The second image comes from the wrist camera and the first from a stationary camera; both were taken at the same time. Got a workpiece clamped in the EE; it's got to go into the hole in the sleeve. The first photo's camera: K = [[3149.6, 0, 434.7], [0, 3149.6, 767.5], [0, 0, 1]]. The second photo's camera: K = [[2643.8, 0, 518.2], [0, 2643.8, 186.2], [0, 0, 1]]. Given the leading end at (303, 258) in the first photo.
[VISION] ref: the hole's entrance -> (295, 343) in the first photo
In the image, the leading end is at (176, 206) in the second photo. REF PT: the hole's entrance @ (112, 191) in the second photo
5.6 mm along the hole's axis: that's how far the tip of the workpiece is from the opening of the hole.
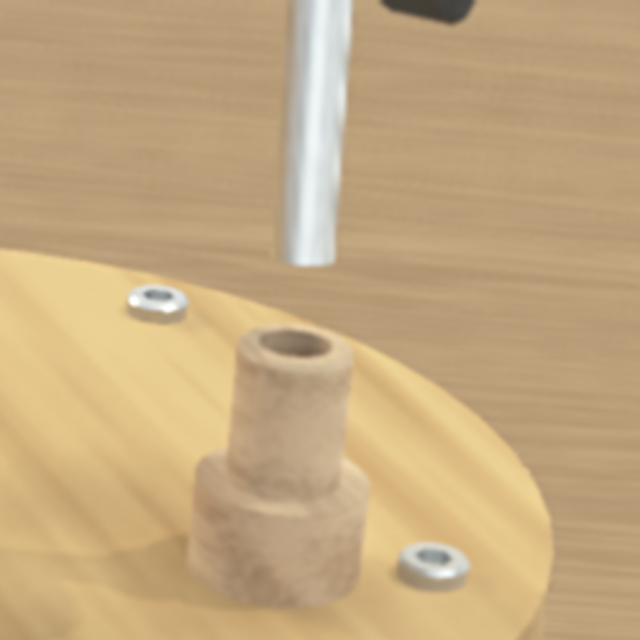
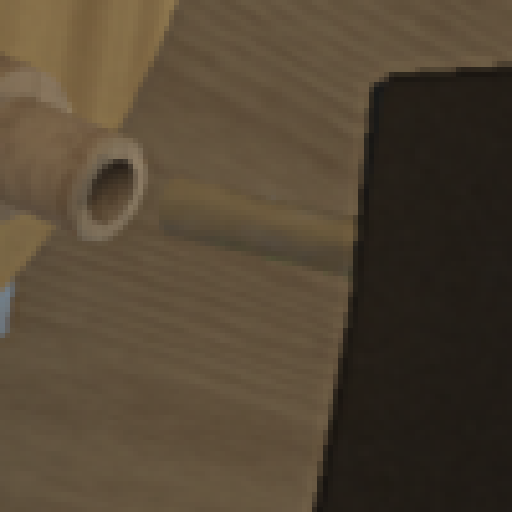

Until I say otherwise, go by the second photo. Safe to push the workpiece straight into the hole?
No. Tilt the workpiece's back end 8.5° toward the bottom of the picture, pivoting on its leading end. Move the workpiece 0.8 mm toward the bottom of the picture. Then guide it straight in.
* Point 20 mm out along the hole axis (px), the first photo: (325, 43)
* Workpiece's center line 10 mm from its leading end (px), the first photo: (313, 102)
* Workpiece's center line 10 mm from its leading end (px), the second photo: (295, 234)
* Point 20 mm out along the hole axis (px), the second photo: (337, 289)
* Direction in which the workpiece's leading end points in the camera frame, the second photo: [-0.85, -0.18, 0.49]
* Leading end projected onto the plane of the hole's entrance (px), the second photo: (116, 180)
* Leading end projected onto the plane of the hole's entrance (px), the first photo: (295, 338)
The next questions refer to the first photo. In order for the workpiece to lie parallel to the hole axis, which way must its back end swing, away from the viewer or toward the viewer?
Toward
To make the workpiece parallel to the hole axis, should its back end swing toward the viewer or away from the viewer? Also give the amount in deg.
8.4° toward
